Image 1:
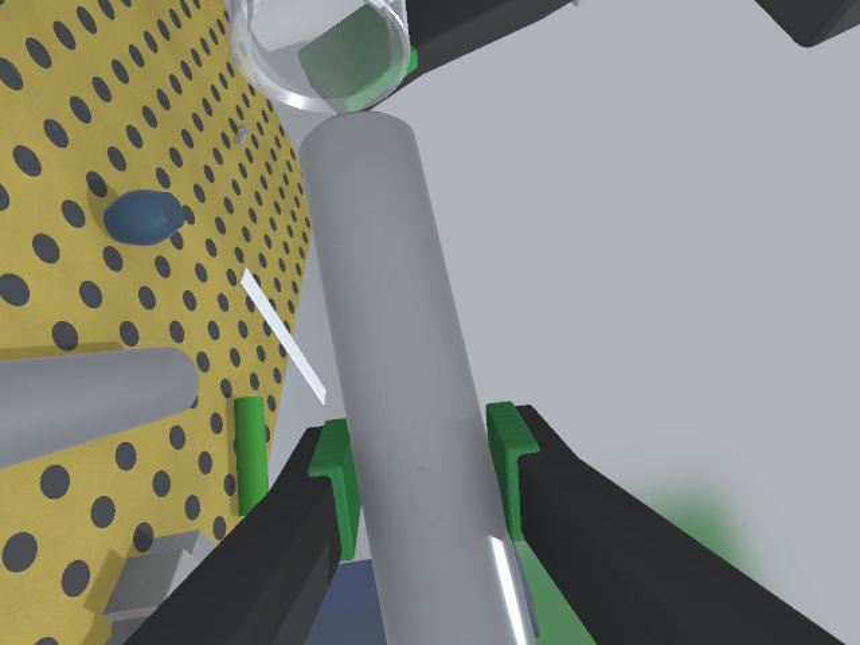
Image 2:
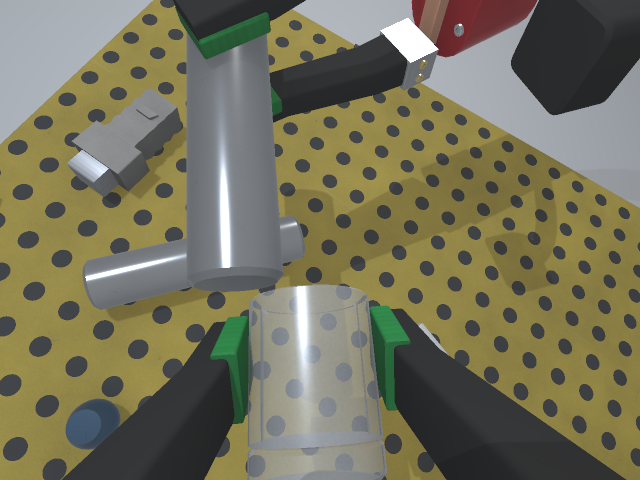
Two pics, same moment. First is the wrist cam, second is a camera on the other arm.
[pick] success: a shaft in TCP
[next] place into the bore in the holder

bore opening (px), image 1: (323, 58)
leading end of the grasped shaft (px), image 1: (356, 143)
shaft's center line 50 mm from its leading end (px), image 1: (397, 336)
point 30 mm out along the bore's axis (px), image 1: (331, 185)
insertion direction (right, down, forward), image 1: [-0.10, -0.96, 0.25]
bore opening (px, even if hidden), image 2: (309, 301)
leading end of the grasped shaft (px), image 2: (236, 284)
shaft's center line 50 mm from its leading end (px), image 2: (231, 141)
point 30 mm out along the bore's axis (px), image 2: (304, 215)
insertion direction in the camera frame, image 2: [0.06, 0.92, -0.38]
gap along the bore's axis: 5.8 mm
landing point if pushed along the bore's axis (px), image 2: (236, 302)
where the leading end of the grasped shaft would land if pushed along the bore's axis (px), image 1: (355, 123)

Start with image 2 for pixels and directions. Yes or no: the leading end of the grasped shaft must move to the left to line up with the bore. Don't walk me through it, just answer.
no

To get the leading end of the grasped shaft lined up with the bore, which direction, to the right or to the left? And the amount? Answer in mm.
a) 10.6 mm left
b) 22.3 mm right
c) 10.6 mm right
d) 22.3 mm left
b

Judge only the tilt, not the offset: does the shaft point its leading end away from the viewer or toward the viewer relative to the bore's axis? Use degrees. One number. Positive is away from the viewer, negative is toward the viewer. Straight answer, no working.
6

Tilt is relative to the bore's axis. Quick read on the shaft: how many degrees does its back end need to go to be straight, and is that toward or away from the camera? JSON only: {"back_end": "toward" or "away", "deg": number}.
{"back_end": "away", "deg": 6}

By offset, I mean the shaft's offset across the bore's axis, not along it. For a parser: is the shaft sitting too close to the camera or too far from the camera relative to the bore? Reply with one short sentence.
It is too close to the camera.

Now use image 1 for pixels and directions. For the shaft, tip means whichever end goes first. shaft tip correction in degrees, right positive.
7

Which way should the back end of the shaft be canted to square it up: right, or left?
It should be canted left.
